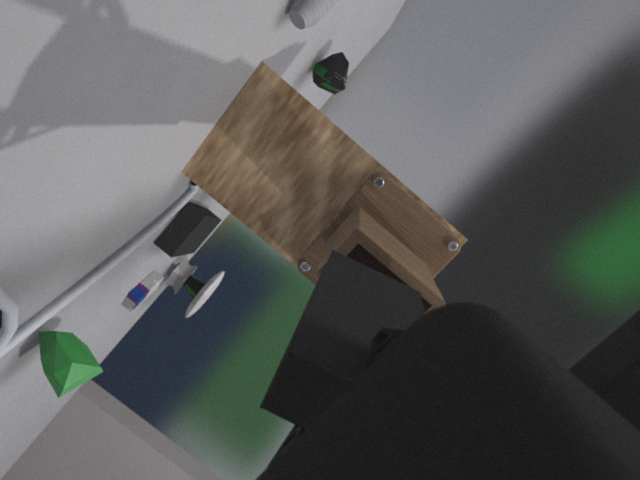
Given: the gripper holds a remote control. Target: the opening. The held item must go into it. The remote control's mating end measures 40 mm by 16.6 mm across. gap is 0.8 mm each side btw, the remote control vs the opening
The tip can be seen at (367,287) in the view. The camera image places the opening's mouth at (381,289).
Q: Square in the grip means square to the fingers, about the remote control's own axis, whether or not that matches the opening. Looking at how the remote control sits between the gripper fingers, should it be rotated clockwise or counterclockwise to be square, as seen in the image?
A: Clockwise
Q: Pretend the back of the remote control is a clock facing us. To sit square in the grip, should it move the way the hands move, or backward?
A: It should move the way the hands move, 15°.
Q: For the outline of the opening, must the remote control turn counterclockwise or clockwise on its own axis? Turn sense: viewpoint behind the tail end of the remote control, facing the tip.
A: clockwise
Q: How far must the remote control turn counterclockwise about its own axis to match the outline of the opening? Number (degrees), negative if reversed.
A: -15
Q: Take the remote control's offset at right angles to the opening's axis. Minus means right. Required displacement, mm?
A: -5 mm
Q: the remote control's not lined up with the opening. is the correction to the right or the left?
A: to the right
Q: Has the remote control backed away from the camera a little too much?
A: No
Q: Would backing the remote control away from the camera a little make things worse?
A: No
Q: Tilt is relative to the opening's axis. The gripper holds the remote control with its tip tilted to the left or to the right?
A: The tip is tilted to the right.
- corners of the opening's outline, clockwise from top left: (358,243), (432,305), (402,334), (330,274)
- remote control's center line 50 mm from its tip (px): (361,343)
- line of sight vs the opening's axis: 20°
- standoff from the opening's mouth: 3 mm
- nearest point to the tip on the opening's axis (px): (381,292)
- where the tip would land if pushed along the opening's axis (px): (367,284)
